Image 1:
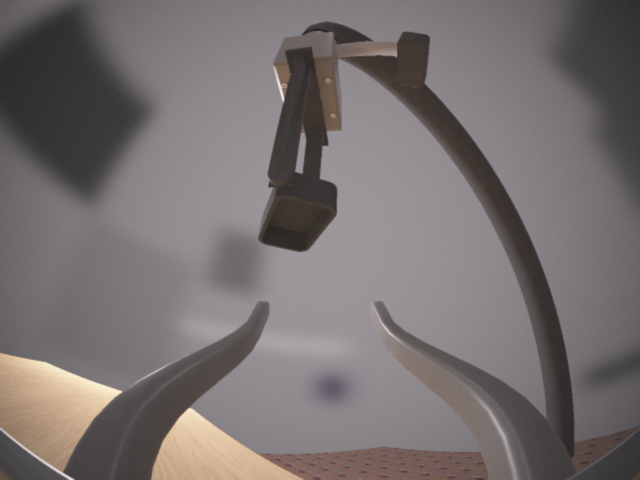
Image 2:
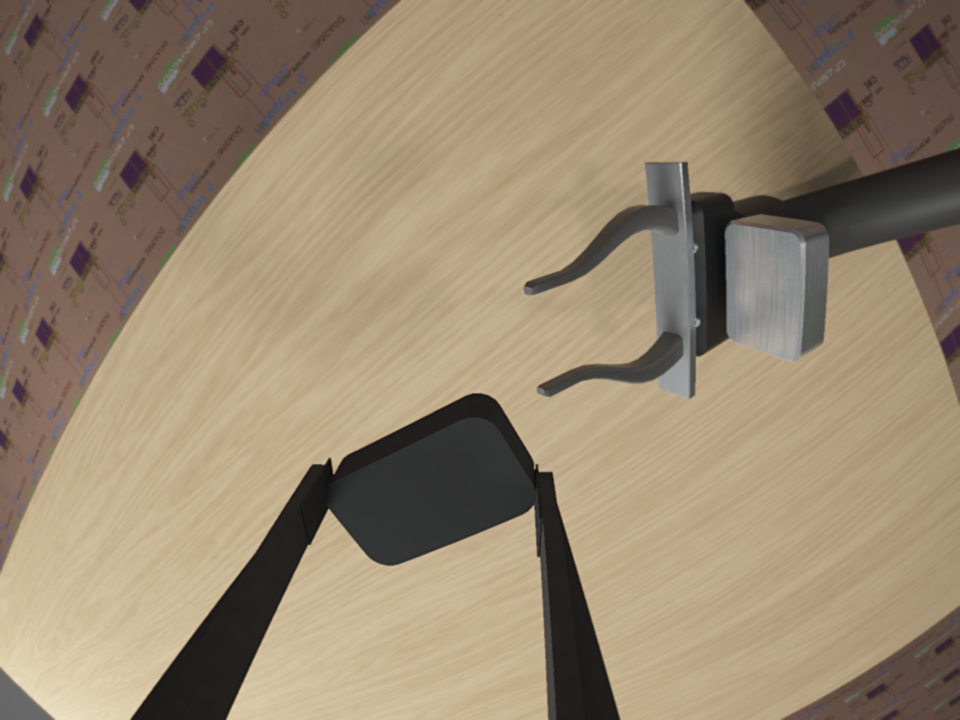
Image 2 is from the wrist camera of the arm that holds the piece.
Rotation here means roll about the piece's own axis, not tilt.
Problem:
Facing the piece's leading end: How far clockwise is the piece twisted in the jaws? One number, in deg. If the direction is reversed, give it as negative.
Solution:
29
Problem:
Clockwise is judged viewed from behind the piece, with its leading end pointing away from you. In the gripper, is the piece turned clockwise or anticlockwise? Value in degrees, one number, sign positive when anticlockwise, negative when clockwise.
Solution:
29
